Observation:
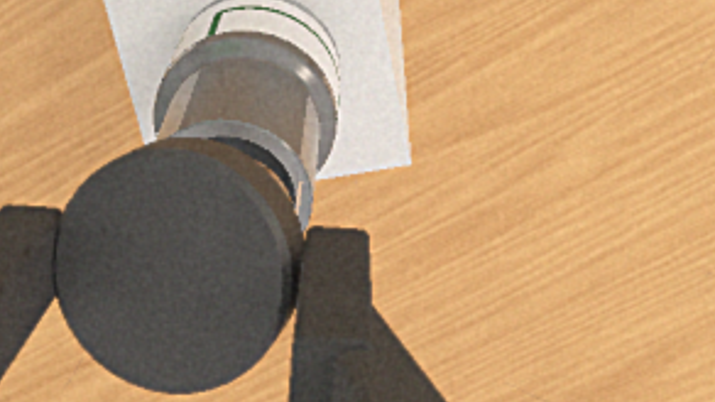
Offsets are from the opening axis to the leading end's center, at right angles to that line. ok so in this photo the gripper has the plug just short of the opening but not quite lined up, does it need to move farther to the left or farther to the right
farther to the left
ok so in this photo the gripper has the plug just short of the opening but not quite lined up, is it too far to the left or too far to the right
too far to the right
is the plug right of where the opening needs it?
yes
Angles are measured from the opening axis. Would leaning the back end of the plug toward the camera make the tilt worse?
Yes
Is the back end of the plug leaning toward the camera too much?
Yes
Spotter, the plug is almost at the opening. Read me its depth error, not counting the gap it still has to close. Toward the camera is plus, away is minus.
+8.8 mm
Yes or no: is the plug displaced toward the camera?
Yes
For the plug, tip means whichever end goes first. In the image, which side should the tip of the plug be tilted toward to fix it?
Left
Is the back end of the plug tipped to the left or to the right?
left
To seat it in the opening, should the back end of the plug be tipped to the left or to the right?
right
